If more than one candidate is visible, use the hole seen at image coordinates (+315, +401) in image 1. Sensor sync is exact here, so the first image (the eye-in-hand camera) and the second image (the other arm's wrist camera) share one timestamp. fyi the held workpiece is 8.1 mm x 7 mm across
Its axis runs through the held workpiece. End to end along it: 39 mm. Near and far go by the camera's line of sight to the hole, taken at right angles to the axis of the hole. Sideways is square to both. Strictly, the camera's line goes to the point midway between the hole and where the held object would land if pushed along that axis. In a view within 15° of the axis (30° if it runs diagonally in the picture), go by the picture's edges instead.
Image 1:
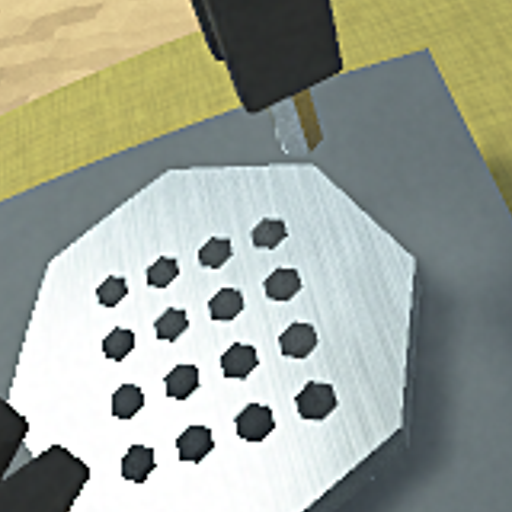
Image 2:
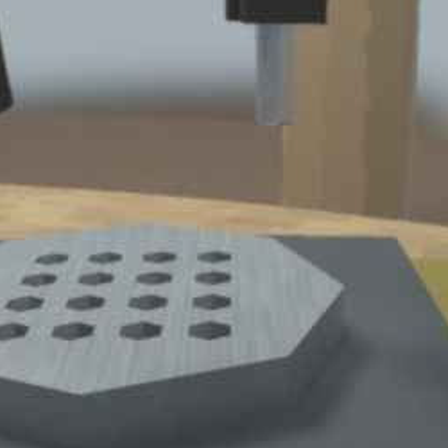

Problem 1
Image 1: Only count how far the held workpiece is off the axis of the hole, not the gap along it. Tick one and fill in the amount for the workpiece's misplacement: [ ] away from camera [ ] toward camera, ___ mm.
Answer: Away from camera, 31.7 mm

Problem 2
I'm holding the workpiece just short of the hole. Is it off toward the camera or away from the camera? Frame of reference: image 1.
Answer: It's off away from the camera.

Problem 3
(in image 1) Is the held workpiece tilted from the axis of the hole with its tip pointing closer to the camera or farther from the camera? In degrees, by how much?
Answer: 0.0°

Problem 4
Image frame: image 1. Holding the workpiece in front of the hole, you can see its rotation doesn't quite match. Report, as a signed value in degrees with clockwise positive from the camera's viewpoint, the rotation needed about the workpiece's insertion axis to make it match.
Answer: +11.9 degrees

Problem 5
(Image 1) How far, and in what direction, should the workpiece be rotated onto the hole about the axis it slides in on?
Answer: 11.9 degrees clockwise

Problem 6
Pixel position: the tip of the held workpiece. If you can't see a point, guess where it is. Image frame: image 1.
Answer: [301, 141]

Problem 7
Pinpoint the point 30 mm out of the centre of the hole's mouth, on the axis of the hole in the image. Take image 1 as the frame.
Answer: [272, 327]

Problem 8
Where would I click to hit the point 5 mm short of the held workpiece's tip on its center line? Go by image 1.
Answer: [295, 122]

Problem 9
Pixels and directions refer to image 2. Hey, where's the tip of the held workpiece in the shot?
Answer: [274, 123]

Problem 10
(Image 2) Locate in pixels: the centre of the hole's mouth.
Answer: [209, 330]

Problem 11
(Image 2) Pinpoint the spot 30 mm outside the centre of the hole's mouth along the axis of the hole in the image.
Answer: [207, 168]

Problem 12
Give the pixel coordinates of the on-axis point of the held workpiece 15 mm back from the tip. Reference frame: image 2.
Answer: [275, 51]

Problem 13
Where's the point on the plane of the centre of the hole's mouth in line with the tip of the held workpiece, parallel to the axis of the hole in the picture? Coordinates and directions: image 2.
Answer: [273, 269]

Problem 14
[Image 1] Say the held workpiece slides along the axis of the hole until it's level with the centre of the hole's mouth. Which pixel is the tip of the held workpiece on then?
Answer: [335, 243]

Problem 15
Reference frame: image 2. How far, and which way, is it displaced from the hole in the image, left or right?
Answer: 12.6 mm right

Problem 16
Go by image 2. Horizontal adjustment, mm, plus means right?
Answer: -12.6 mm

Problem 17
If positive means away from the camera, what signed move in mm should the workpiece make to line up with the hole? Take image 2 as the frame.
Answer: -33.4 mm
